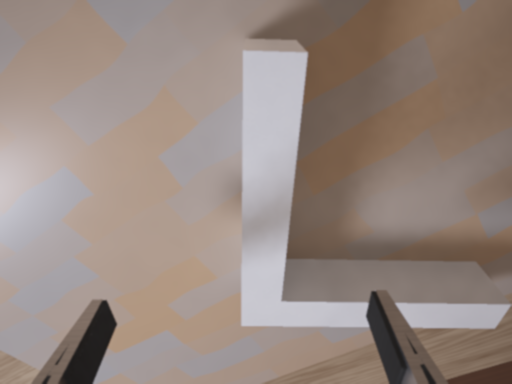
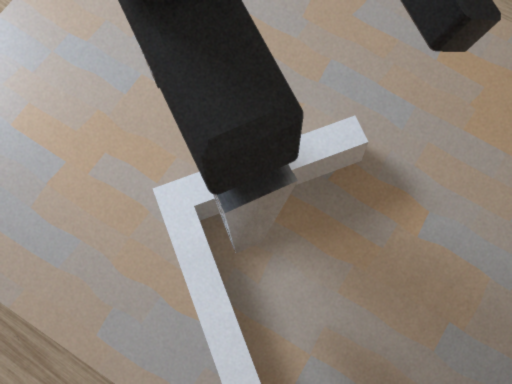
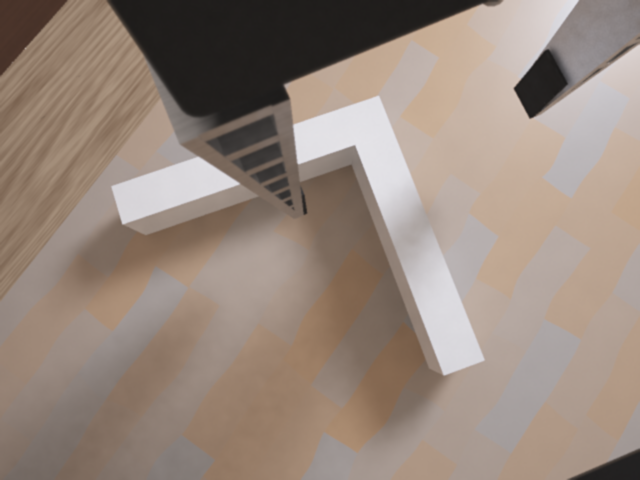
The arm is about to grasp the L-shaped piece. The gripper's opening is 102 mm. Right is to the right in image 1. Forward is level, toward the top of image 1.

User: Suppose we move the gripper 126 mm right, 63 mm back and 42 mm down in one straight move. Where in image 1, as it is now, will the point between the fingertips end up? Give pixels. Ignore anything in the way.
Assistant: [448, 316]

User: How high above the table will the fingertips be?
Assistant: 2 mm

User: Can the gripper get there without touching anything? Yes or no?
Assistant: No

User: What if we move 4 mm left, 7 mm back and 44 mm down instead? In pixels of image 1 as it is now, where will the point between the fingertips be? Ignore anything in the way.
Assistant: [236, 246]

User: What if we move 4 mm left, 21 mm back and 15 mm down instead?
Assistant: [233, 309]

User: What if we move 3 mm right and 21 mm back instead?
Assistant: [248, 338]
